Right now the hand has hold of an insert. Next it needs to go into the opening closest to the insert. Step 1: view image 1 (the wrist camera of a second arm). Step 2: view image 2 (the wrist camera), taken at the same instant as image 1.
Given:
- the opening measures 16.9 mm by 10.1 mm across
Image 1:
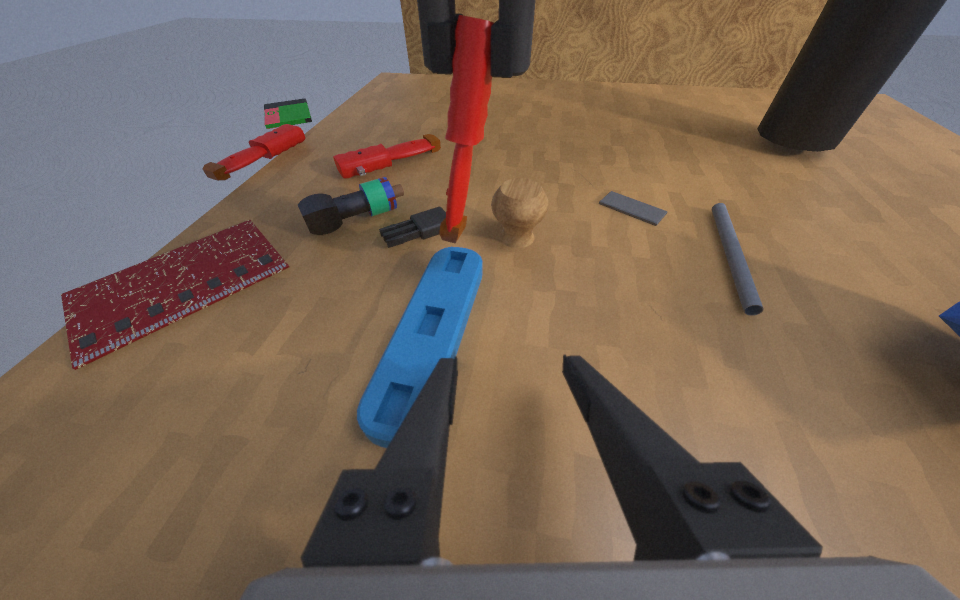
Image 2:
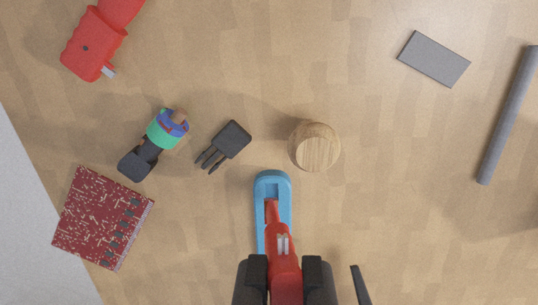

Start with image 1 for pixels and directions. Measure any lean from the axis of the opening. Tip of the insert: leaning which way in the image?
Left
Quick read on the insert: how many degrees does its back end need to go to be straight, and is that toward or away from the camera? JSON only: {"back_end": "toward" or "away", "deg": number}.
{"back_end": "toward", "deg": 10}
